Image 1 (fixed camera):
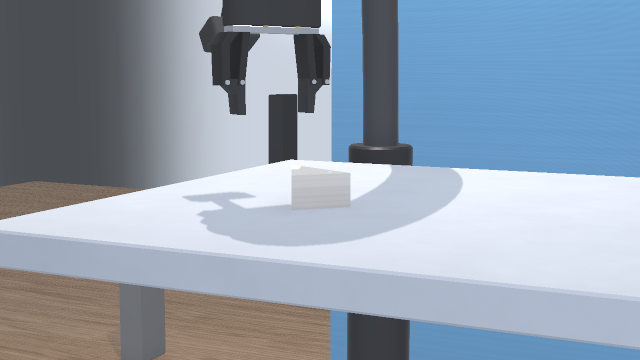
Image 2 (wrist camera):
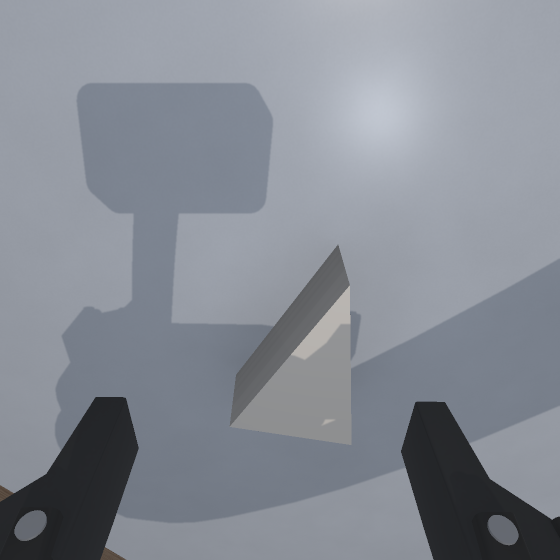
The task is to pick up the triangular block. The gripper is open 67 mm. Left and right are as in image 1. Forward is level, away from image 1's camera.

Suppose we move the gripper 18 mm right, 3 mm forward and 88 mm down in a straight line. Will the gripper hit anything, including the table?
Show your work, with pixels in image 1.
Path of the gripper's tip: [272, 113] to [291, 204]
Height above the table: 83 mm to -5 mm
After 85 mm, a finger hits the table at [315, 195].
Answer: Yes
